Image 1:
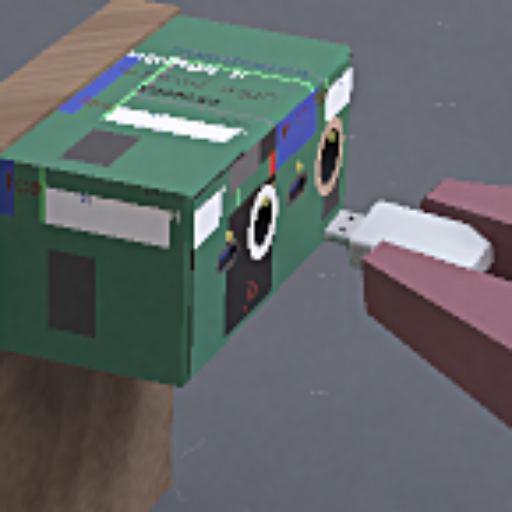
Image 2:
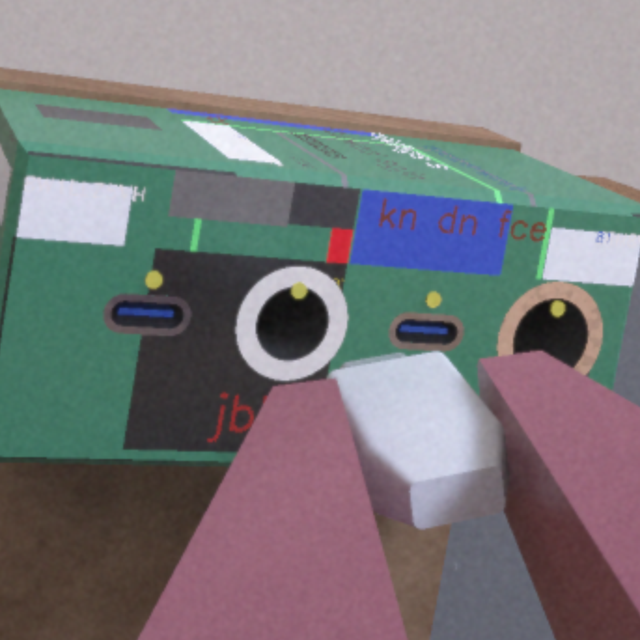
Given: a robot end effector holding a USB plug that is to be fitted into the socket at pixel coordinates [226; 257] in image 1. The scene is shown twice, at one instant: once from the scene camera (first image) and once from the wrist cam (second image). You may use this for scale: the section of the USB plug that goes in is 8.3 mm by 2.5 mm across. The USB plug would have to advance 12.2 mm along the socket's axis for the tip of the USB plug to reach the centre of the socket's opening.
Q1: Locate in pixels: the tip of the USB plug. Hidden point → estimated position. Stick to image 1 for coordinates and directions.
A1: [332, 224]

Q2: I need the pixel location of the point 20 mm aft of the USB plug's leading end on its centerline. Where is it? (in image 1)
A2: [424, 249]

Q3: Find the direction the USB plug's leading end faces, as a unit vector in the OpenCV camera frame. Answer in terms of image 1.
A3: [-0.88, -0.29, 0.37]

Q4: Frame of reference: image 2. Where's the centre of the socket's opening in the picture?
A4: [147, 314]

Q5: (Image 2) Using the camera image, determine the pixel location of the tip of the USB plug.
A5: [373, 366]

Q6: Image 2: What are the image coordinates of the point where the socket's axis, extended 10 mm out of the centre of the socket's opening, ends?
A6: [166, 345]

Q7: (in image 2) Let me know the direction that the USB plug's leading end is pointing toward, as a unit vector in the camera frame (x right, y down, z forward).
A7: [-0.16, -0.11, 0.98]

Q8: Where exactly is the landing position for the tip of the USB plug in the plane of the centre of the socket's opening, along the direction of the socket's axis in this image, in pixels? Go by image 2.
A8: [335, 330]

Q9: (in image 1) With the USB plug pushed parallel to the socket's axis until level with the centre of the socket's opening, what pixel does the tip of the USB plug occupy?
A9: [273, 213]

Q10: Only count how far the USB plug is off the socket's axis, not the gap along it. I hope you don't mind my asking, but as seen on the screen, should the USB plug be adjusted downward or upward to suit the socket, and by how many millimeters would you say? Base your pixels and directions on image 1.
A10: Downward, 9.8 mm

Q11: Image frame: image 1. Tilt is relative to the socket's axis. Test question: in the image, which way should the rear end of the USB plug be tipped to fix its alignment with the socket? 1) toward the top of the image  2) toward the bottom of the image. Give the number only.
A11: 1

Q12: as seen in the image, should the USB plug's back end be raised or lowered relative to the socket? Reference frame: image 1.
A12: it should be raised.

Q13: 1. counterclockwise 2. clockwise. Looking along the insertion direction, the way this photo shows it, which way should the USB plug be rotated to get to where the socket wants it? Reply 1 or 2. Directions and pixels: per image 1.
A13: 2

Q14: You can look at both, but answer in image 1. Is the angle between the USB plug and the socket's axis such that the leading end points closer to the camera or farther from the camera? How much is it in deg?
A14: 8.2° farther

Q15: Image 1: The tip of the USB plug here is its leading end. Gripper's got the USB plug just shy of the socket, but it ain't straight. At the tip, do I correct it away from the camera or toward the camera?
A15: Toward

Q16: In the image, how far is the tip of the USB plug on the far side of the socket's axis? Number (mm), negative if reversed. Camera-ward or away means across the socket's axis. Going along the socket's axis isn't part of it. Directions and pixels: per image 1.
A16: 22.3

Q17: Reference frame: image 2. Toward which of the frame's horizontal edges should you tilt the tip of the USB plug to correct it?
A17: Toward the top edge

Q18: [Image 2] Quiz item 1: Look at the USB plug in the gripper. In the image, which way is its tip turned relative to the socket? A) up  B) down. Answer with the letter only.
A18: B

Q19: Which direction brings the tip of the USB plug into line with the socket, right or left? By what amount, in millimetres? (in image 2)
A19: 23.9 mm left

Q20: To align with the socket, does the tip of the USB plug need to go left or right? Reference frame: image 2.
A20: left
